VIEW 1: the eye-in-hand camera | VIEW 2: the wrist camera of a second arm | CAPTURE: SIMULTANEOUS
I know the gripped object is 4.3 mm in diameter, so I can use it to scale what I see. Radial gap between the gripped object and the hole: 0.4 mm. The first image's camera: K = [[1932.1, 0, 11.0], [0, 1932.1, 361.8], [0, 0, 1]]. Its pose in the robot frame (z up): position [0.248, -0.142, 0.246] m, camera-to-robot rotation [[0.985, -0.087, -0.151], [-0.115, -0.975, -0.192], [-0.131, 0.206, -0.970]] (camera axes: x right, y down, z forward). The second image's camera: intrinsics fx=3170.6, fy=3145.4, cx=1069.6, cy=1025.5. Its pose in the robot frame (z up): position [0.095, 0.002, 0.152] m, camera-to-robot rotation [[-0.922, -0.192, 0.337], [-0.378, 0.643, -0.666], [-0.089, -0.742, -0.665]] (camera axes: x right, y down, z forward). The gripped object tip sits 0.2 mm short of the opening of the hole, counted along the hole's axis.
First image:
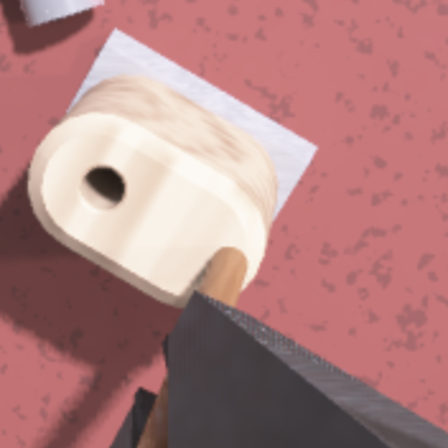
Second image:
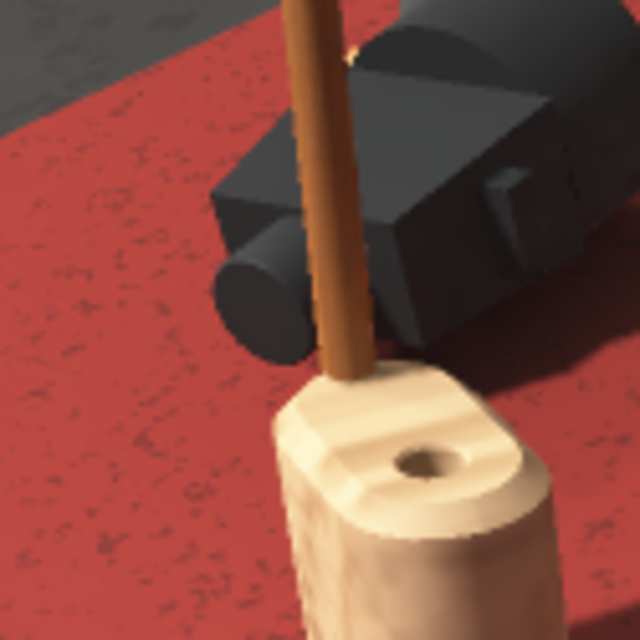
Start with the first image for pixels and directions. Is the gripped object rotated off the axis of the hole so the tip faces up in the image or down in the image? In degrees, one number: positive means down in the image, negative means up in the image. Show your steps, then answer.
Tip at [229, 264]
50 mm back along its center line: [172, 424]
If it were straight, that would be at [184, 406]
The difference has a component of 18.9 px down in the image
At about 10.71 px/mm, that's 18.9 / 10.71 = 1.8 mm
Its rear end leans asin(1.8 / 50) = 2° that way, so its tip points up in the image
Answer: -2
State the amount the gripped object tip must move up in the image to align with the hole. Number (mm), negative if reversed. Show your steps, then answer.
Tip at [229, 264], hole at [102, 189]
Gap along the axis ≈ 0.2 mm
Pushed straight in, it lands at [229, 263]
Its miss has a component of 68.6 px down in the image
Scale that way ≈ 8.67 px/mm
Offset = 68.6 / 8.67 = 7.9 mm
Answer: 7.9
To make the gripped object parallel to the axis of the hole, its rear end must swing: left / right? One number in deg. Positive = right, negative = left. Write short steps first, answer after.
Tip at [229, 264]
50 mm back along its center line: [172, 424]
If it were straight, that would be at [184, 406]
The difference has a component of 11.9 px left
At about 11.34 px/mm, that's 11.9 / 11.34 = 1.0 mm
Its rear end leans asin(1.0 / 50) = 1° that way, so its tip points right
Answer: 1
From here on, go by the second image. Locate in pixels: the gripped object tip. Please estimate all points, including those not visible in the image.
[349, 370]
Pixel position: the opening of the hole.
[431, 460]
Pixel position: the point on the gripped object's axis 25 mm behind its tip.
[317, 60]
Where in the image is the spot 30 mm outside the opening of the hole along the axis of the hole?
[380, 74]
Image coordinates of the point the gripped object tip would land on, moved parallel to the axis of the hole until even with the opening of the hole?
[349, 373]
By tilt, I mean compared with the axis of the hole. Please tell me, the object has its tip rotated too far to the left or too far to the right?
Too far to the left.
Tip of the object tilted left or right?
Left
